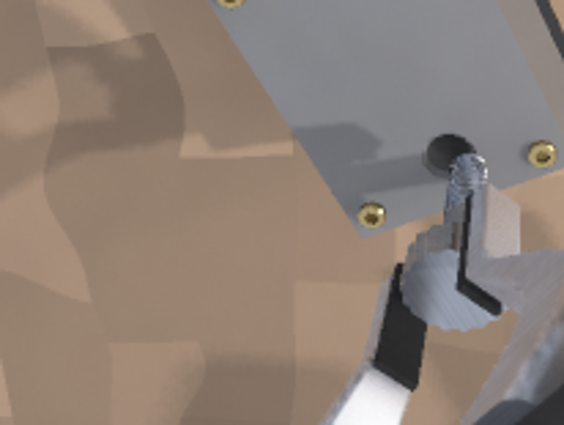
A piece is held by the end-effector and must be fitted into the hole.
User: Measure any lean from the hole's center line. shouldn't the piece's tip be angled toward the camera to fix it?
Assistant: no

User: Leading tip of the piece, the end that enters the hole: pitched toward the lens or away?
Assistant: Toward the lens

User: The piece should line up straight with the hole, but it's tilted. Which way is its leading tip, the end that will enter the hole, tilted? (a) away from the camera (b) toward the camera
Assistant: b

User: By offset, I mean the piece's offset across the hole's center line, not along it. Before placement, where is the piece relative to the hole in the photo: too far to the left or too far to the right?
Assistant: It's too far to the right.

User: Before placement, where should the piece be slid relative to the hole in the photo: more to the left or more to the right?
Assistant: It should be slid more to the left.
